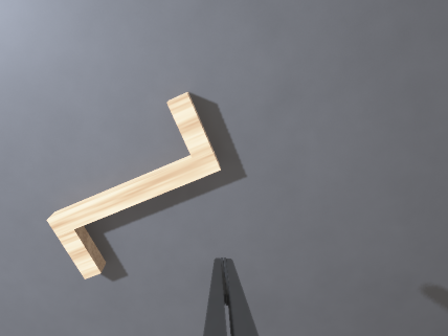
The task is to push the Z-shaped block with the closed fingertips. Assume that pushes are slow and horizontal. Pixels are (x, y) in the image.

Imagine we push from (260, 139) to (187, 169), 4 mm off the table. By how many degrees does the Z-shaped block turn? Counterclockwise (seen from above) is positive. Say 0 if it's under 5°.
0
